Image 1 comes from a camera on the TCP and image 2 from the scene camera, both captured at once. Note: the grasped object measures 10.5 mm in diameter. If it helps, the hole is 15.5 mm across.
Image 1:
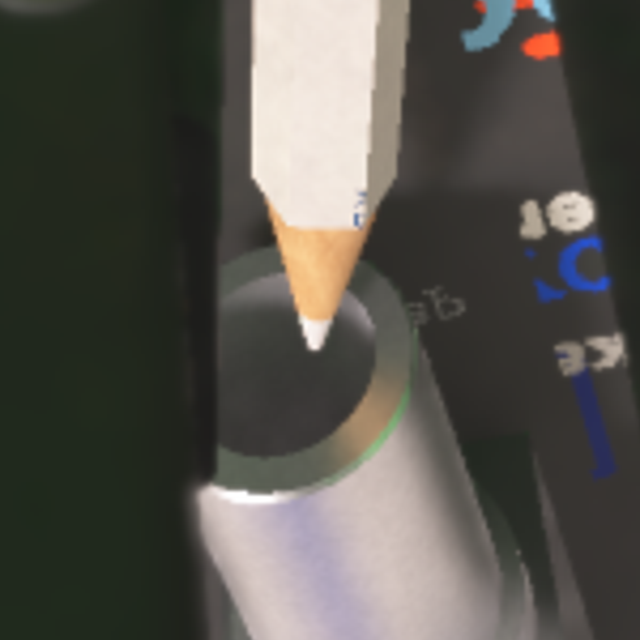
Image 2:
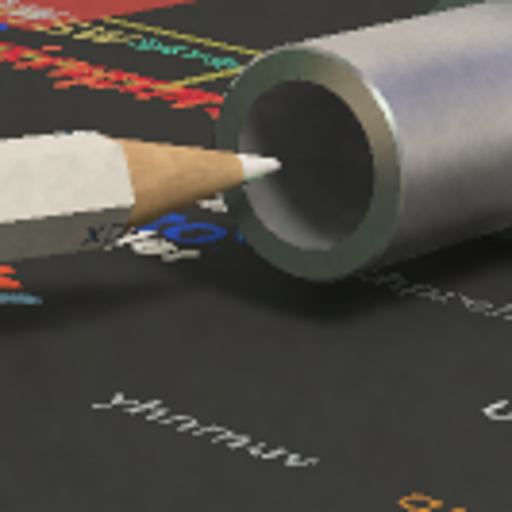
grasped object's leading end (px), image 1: (315, 344)
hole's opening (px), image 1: (278, 360)
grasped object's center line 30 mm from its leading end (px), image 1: (328, 63)
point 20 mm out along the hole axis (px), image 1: (207, 191)
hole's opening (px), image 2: (304, 164)
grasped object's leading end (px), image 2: (275, 164)
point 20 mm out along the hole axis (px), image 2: (163, 202)
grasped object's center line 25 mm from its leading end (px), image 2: (43, 195)
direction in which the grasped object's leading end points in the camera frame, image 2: [0.83, -0.06, 0.56]
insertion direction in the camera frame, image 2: [0.64, -0.11, 0.76]
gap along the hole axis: 0 mm
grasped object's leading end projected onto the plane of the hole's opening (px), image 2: (277, 164)
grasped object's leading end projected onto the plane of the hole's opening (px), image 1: (316, 346)
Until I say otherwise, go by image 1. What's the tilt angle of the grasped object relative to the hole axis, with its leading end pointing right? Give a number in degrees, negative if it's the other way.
-15.4
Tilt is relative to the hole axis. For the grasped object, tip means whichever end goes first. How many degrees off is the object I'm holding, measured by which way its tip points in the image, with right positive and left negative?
-15.4°
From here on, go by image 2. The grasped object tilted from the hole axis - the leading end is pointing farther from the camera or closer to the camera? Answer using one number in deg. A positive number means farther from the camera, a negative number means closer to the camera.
-14.8
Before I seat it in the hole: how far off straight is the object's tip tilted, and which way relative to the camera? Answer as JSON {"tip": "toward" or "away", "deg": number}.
{"tip": "toward", "deg": 14.8}
